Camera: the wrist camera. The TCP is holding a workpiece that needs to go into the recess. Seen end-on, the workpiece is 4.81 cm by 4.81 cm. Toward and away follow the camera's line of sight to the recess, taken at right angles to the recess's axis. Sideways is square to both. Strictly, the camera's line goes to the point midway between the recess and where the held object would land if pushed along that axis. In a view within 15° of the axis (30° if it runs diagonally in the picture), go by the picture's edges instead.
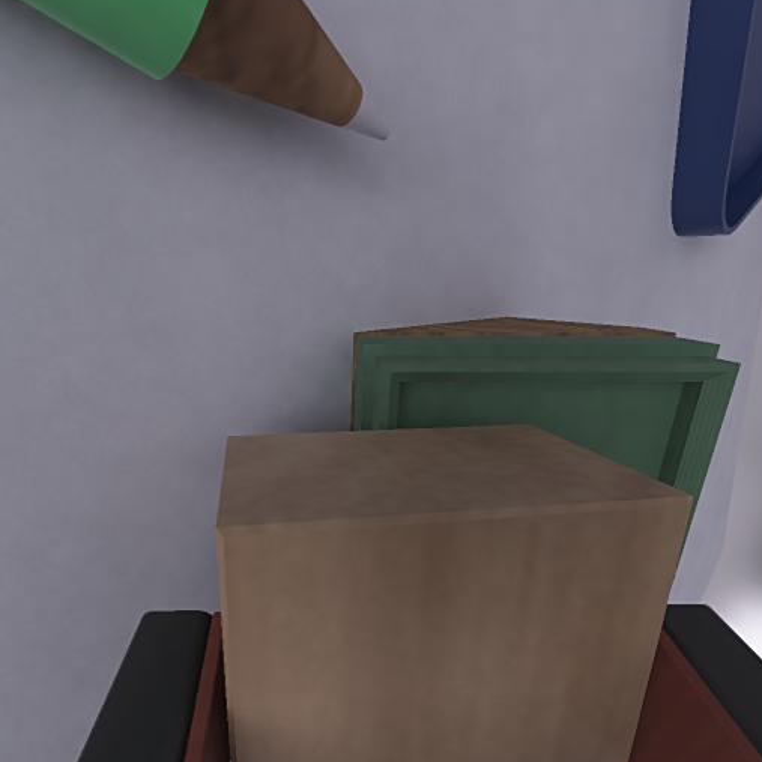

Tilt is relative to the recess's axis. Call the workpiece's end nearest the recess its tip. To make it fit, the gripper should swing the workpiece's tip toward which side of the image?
Right
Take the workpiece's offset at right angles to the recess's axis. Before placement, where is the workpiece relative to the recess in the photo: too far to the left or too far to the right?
It's too far to the left.
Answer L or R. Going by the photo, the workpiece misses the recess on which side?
L
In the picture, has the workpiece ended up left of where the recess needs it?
Yes
